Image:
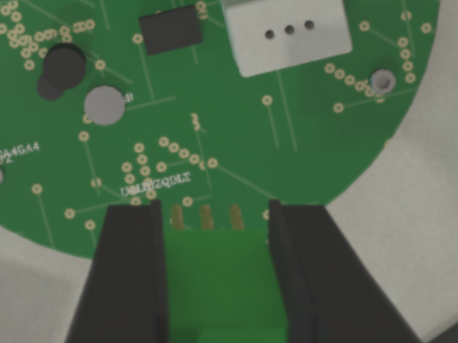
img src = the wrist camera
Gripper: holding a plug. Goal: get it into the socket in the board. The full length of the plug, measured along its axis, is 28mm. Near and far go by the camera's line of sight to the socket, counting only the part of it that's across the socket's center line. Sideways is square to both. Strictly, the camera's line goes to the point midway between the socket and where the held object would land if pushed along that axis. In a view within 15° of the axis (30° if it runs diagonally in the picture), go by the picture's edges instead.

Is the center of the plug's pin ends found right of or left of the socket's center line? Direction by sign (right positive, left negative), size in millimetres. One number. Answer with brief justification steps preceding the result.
Leading end at x=205, y=209, socket at x=289, y=30
Gap along the axis ≈ 54.3 mm
Pushed straight in, it lands at x=175, y=70
Its miss has a component of 121.5 px left
Scale that way ≈ 5.78 px/mm
Offset = 121.5 / 5.78 = 21.0 mm
So: -21.0

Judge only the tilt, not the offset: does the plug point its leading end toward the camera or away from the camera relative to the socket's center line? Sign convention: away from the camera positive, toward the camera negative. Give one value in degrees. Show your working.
If it were straight, the plug would be seen about 26° from end-on
It's seen about 27° from end-on
Its tail end leans 27 - 26 = 1° away from the camera, so its leading end points toward the camera
So: -1

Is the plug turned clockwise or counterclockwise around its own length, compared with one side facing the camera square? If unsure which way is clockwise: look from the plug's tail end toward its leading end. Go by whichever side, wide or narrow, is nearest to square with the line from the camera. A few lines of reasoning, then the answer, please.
Across its leading end, its midline runs from x=171, y=209 to x=239, y=209
Square to the camera, that would run from x=171, y=214 to x=238, y=204
So it's rolled about 9° clockwise
So: clockwise

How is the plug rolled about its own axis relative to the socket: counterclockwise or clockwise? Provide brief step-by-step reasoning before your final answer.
Across its leading end, its midline runs from x=171, y=209 to x=239, y=209
Matched to the socket, that would run from x=171, y=217 to x=238, y=201
So it's rolled about 14° clockwise
So: clockwise

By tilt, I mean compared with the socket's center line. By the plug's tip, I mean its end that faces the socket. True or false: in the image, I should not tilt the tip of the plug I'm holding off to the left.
False

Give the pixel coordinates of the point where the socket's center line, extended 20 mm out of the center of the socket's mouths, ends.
x=313, y=65

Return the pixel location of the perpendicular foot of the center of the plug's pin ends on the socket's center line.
x=370, y=151
